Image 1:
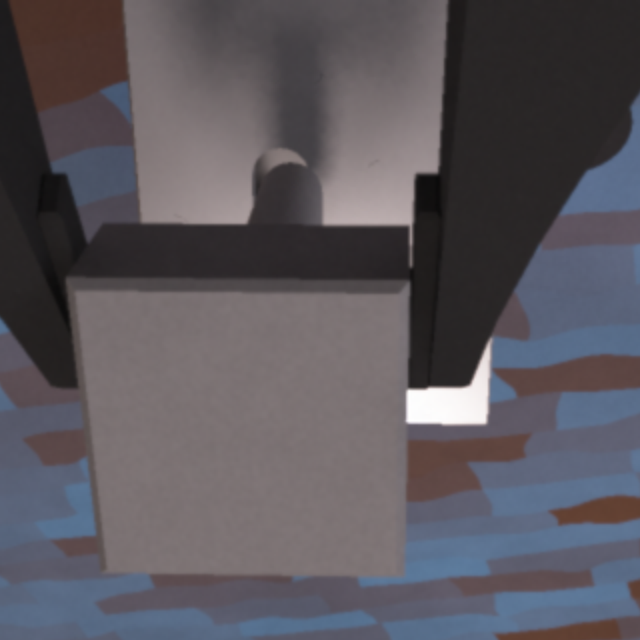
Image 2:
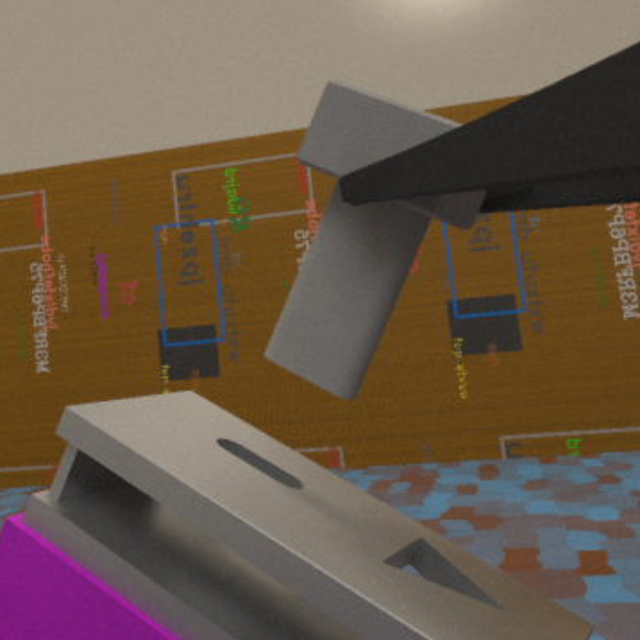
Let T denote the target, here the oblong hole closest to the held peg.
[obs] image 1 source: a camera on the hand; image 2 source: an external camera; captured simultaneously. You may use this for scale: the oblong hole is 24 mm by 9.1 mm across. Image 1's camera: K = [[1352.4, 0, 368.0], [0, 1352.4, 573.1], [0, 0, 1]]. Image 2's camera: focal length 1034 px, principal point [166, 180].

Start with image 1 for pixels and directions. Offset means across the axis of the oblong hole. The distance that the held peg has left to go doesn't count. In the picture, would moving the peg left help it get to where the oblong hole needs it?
Yes
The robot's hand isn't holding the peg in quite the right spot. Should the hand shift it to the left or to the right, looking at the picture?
It should shift it to the left.
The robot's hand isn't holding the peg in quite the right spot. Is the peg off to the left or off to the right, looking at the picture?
It's off to the right.
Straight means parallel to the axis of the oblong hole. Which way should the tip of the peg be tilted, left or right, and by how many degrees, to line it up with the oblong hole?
Left, 2 degrees
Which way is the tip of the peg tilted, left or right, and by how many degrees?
Right, 2 degrees
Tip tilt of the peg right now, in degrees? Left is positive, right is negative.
-2°
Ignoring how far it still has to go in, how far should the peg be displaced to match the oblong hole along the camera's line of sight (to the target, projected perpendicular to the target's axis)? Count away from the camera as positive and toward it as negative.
+4.7 mm
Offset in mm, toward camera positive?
4.7 mm
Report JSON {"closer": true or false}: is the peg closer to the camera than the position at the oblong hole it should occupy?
{"closer": true}
